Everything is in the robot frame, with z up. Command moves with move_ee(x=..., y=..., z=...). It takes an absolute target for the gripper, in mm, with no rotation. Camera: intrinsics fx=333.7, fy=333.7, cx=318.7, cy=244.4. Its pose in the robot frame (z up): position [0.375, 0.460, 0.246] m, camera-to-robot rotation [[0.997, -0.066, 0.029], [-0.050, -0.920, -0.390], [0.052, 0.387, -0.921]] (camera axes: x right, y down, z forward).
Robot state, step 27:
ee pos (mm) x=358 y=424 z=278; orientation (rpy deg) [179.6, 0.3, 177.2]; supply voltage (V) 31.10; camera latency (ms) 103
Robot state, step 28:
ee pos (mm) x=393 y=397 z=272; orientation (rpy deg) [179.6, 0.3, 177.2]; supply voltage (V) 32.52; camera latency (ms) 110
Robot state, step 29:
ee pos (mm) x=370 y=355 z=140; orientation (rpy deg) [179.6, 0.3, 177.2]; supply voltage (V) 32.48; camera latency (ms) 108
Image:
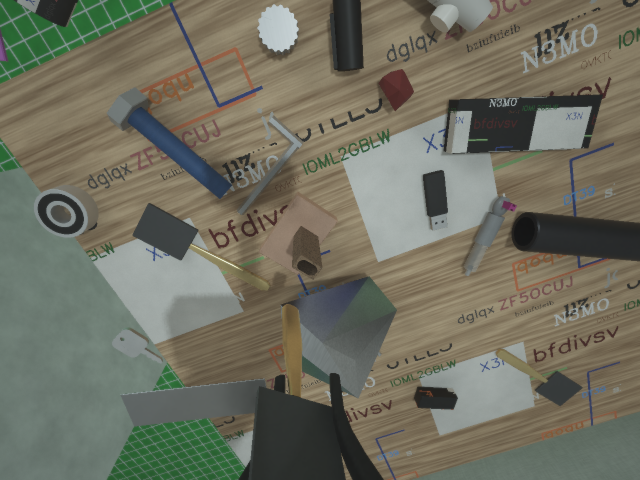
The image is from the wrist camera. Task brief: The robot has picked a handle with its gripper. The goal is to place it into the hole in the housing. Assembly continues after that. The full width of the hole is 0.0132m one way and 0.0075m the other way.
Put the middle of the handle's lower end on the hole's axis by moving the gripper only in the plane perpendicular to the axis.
move_ee(x=381, y=371, z=140)
